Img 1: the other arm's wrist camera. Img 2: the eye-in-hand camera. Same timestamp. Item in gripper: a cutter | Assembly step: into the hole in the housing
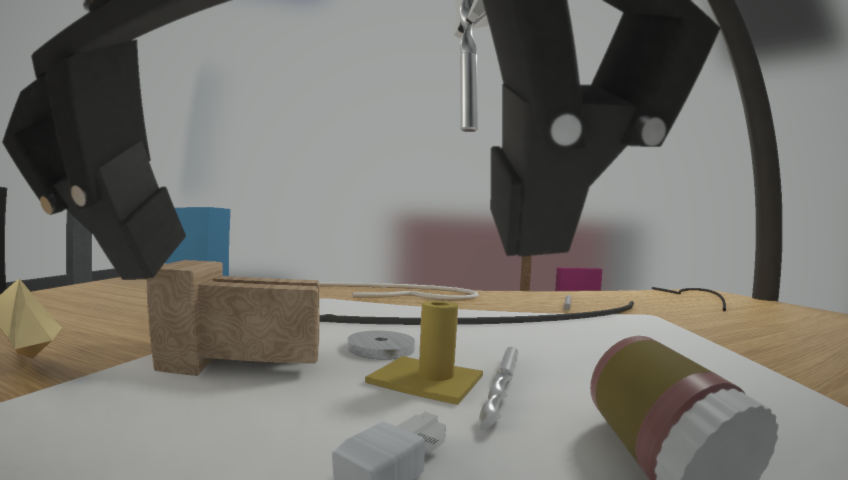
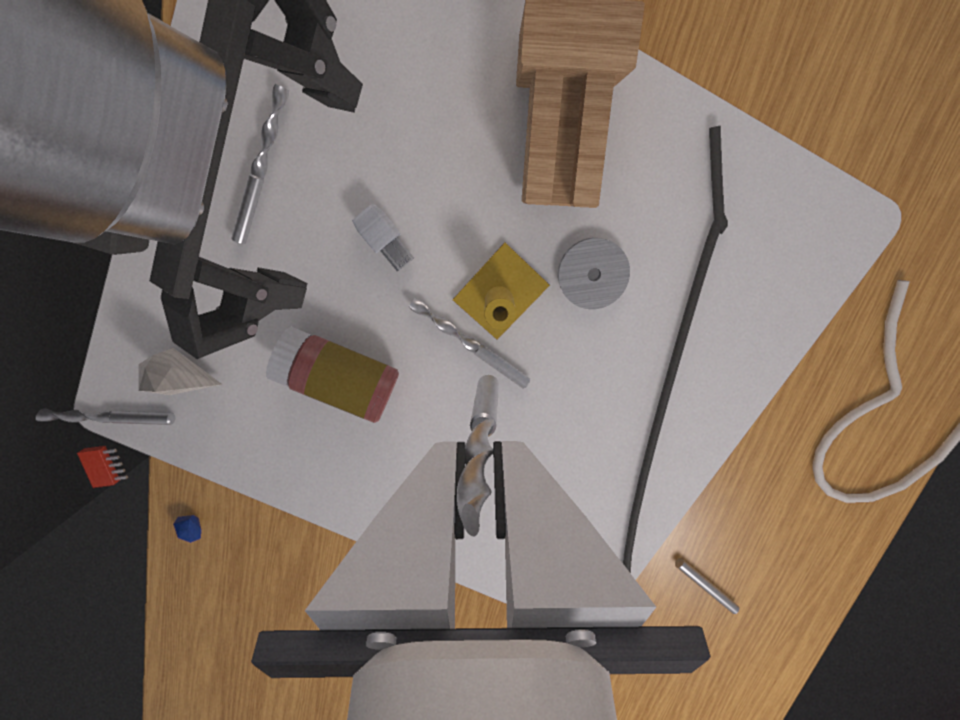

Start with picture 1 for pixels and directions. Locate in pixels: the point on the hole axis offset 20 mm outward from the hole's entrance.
(442, 260)
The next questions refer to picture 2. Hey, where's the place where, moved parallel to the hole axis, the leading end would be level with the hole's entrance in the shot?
(488, 329)
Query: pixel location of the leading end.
(488, 384)
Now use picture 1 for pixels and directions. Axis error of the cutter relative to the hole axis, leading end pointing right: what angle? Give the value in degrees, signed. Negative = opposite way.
1
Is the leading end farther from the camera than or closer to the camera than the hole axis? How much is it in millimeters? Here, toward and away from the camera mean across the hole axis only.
Closer, 2.2 mm
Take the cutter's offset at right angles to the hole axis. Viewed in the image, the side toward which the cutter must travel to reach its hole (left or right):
Left
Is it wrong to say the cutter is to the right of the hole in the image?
No
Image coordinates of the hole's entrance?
(439, 303)
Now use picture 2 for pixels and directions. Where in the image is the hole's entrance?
(500, 313)
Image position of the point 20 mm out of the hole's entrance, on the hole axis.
(501, 323)
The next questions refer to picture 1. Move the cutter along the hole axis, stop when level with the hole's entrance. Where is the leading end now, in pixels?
(462, 305)
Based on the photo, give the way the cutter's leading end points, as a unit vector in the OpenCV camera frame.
[-0.02, 1.00, 0.06]
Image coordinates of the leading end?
(469, 130)
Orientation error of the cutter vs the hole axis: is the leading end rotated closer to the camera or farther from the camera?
Farther
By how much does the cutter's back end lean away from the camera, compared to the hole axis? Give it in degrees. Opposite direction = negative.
-3
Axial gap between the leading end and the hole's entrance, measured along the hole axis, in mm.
79.8 mm
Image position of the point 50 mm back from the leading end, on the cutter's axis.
(468, 35)
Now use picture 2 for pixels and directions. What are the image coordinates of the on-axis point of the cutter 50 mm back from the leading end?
(480, 442)
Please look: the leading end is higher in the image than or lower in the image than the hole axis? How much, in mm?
Lower, 8.5 mm
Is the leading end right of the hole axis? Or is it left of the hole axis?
Left
